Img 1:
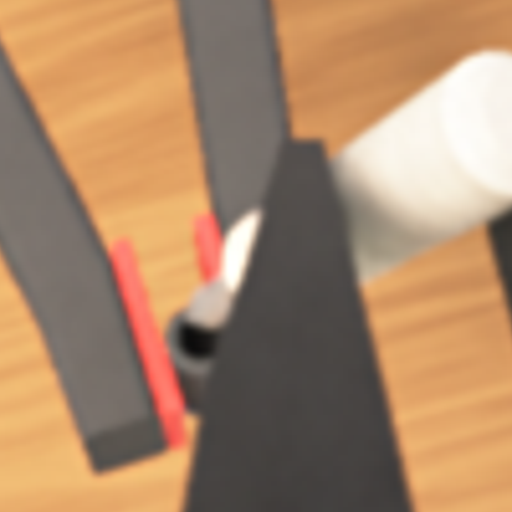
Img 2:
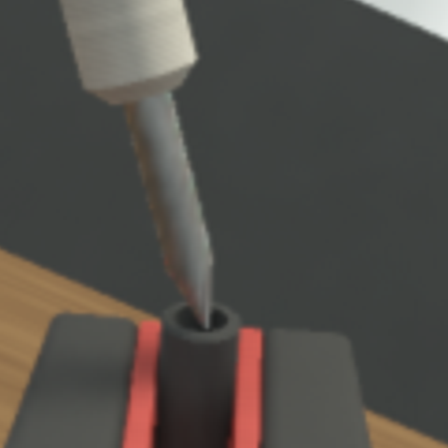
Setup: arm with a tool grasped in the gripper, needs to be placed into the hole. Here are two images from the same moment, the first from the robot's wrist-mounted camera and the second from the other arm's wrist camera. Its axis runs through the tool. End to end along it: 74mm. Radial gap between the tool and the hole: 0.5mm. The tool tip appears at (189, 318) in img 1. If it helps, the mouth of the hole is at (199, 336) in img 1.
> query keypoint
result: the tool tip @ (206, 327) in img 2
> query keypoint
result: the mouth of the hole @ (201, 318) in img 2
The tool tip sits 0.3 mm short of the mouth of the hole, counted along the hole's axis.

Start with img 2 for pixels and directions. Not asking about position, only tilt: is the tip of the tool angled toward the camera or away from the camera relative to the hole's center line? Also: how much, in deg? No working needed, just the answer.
Toward, 11°
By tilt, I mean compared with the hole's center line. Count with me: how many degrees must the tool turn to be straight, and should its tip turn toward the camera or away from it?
11 degrees, away from the camera.
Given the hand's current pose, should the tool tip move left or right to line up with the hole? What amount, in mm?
Left, 1 mm
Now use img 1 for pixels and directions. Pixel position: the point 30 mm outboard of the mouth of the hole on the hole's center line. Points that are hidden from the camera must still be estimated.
(195, 251)
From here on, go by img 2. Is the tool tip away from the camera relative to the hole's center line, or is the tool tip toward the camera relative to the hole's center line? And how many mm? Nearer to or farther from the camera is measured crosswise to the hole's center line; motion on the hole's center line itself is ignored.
Toward, 2 mm
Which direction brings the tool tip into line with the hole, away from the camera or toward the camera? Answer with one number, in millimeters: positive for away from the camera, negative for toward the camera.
+2
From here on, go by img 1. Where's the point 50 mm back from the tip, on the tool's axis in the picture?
(379, 202)
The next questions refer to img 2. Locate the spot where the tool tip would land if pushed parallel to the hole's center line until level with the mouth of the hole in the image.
(205, 330)
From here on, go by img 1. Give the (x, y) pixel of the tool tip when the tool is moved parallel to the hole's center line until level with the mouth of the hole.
(189, 319)
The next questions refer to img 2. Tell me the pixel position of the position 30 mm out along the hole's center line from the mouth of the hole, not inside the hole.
(223, 33)
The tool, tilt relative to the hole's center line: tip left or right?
Right
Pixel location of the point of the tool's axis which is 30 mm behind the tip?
(130, 35)
